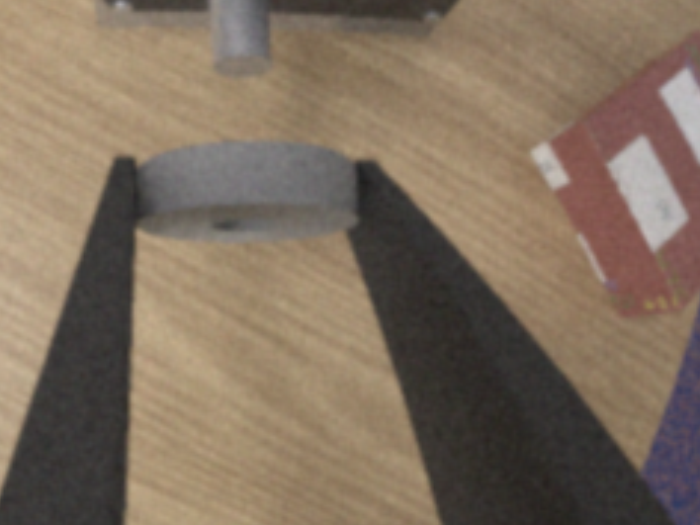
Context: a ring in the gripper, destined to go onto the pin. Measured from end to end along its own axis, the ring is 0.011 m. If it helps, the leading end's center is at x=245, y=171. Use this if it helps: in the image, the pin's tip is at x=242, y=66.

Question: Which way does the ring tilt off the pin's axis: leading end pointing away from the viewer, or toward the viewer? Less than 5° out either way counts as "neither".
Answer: neither

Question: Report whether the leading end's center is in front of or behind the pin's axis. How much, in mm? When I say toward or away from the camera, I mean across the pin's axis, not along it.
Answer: Behind, 1.6 mm
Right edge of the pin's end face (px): x=272, y=65
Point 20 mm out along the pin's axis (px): x=246, y=162
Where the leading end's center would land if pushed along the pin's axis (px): x=241, y=70
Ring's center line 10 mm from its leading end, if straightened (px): x=246, y=222
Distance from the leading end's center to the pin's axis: 1.6 mm
